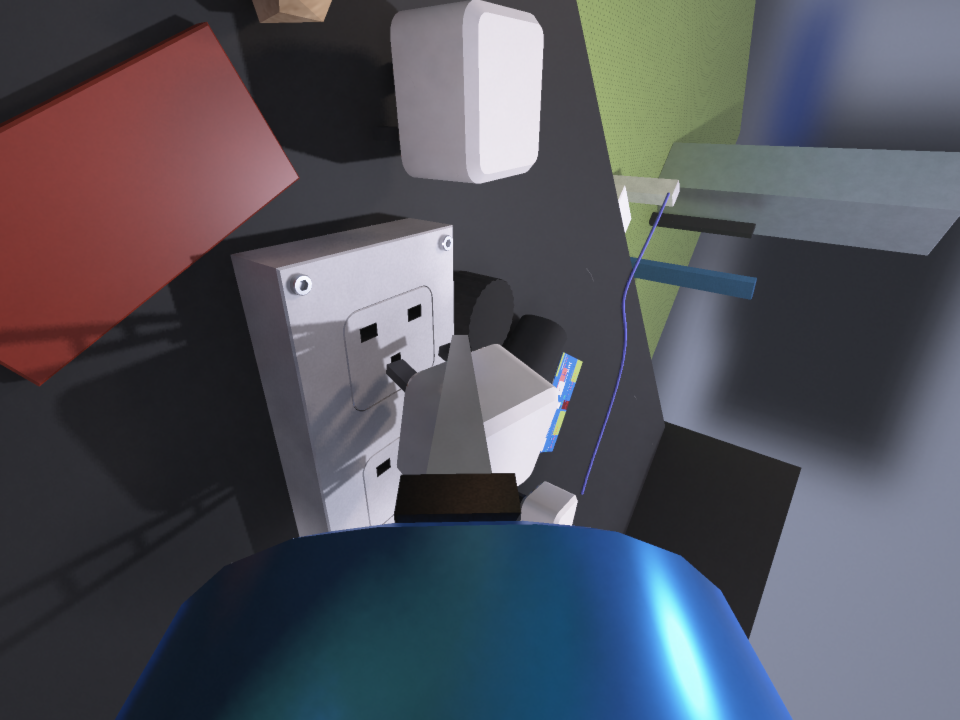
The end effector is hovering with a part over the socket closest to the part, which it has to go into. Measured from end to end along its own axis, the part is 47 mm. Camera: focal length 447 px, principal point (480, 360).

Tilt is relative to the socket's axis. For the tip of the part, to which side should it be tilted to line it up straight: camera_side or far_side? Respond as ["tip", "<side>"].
["tip", "camera_side"]
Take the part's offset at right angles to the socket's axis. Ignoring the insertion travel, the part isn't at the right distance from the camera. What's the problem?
It's too far from the camera.
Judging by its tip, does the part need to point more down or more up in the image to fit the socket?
down
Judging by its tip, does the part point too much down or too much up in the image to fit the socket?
up
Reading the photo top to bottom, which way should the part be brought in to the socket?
Toward the top
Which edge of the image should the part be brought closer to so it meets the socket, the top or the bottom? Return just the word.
top
